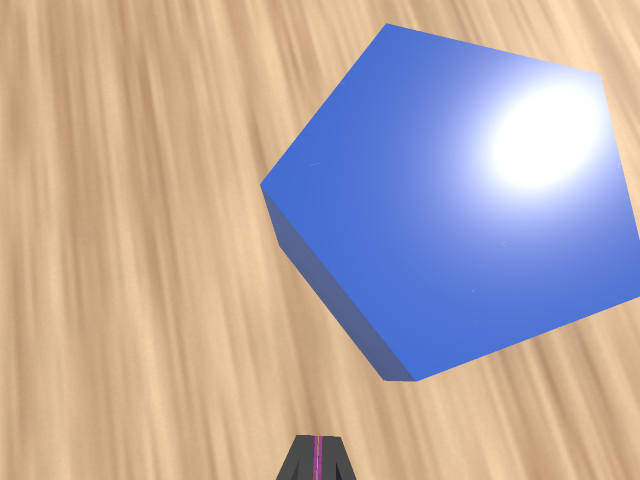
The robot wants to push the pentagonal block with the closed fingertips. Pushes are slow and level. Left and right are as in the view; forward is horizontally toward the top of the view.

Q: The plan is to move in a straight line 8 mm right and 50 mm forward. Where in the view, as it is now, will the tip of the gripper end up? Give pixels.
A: (350, 228)

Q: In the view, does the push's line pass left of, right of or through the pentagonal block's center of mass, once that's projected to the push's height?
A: Left of it

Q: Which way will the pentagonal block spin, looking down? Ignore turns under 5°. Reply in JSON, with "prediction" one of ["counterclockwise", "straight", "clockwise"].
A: {"prediction": "clockwise"}
